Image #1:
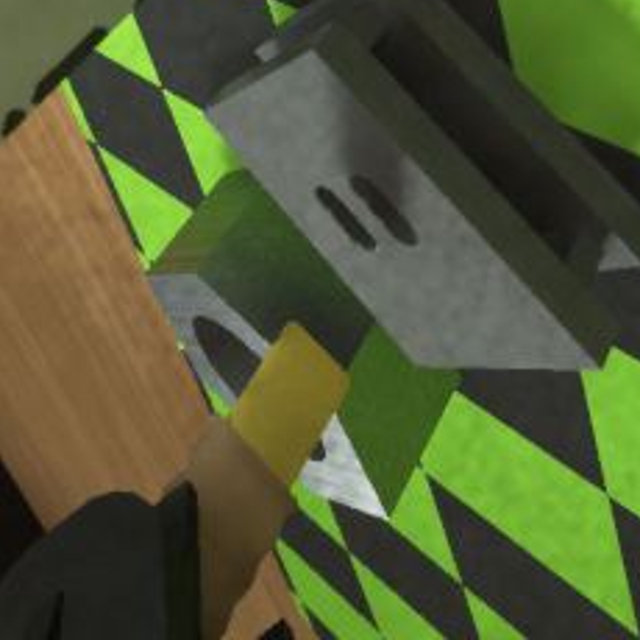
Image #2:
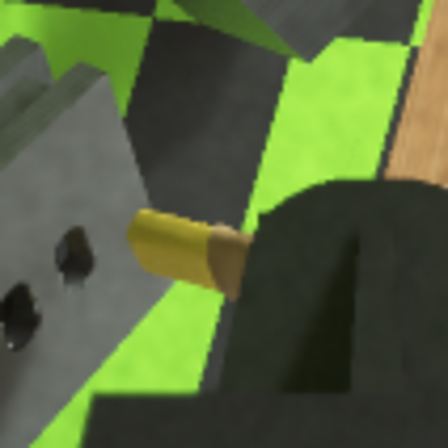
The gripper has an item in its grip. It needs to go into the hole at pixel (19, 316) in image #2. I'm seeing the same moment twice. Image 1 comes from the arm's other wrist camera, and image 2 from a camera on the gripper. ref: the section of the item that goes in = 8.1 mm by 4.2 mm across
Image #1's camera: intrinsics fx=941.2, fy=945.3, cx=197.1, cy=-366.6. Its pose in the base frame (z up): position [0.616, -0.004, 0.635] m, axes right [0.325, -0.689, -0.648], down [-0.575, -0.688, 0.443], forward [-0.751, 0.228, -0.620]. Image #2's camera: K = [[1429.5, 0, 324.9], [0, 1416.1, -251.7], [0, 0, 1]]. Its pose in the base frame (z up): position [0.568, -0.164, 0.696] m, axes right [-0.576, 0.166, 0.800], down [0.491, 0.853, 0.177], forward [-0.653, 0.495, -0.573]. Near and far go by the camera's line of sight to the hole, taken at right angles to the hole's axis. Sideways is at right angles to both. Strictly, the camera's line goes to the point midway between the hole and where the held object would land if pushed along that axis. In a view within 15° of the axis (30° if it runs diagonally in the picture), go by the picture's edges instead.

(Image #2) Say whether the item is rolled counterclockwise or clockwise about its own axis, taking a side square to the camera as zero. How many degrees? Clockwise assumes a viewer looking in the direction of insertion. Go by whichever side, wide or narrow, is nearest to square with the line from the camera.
28.0° clockwise

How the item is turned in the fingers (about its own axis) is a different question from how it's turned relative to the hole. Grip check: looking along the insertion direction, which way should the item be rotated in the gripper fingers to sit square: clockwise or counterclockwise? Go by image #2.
Clockwise

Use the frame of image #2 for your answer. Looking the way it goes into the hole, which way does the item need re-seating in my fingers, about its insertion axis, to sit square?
Clockwise

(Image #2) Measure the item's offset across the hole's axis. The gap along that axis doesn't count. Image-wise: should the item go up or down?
Down

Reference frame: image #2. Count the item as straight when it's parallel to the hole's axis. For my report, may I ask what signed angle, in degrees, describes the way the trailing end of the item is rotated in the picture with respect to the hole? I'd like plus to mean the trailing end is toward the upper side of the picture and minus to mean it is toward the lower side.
+9.4°

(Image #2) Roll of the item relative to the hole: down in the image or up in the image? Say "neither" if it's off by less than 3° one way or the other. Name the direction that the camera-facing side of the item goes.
down

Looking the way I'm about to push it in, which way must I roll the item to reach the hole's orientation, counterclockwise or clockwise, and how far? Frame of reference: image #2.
Clockwise, 6.6°.
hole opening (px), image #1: (383, 210)
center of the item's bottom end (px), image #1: (320, 350)
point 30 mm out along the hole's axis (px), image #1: (196, 503)
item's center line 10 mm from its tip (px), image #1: (262, 446)
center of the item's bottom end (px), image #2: (144, 239)
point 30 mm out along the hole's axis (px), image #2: (224, 438)
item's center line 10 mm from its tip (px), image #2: (219, 260)
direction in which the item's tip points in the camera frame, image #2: [-0.87, -0.05, 0.49]
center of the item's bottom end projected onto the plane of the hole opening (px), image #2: (79, 206)
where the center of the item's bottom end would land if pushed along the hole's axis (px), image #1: (372, 266)

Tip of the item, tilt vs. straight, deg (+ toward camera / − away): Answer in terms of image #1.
9.4°

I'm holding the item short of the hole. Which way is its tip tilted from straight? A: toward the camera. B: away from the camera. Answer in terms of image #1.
A
